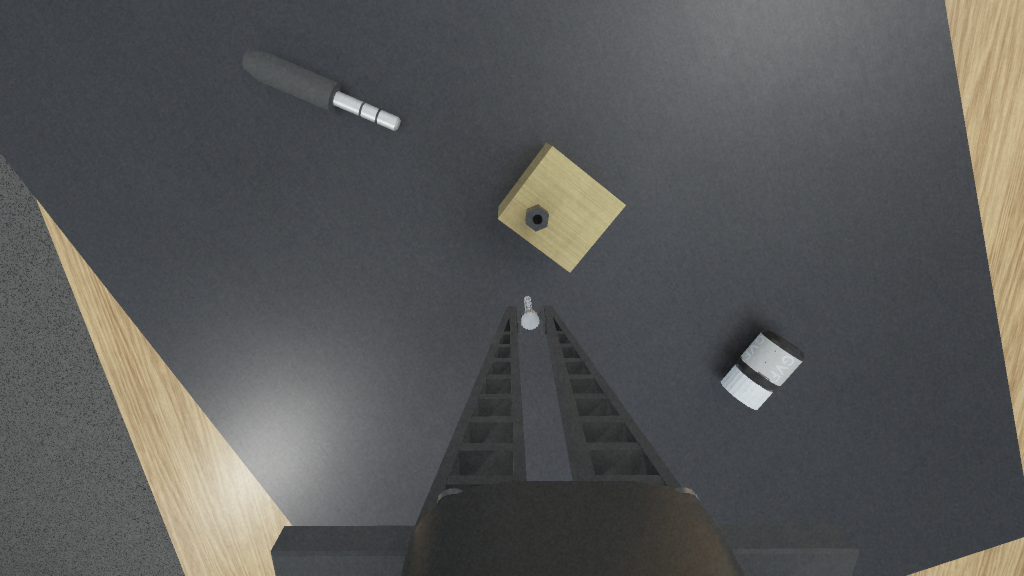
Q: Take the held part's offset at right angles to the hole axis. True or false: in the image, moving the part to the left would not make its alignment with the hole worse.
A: False

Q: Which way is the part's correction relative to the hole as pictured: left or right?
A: Right

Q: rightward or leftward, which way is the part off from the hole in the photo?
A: leftward

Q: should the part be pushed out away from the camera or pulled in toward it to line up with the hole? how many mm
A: pulled in toward the camera, 30.9 mm

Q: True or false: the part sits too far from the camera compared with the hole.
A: True

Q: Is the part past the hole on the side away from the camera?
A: Yes
